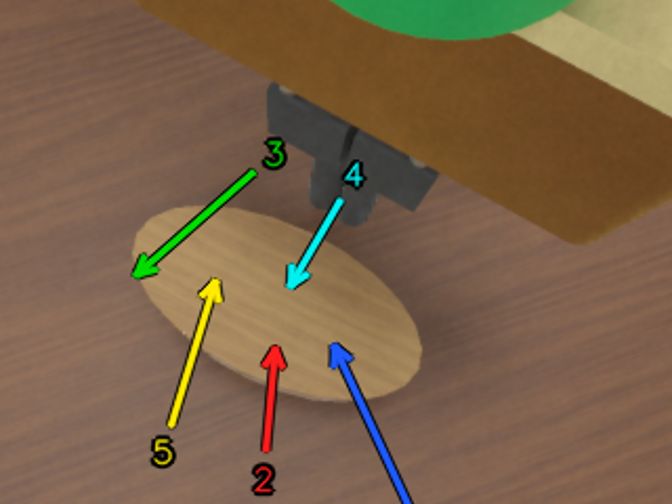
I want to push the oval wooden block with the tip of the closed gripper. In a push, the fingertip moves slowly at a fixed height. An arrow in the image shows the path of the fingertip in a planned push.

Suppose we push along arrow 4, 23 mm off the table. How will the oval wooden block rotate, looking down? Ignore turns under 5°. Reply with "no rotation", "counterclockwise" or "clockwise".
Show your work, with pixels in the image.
The push goes from [339, 201] to [290, 285].
In the image, it goes mostly down.
The center of mass is at [275, 309].
The push's line passes through the center of mass.
Pushing down, through the center of mass, slides it with almost no turn.
Answer: no rotation
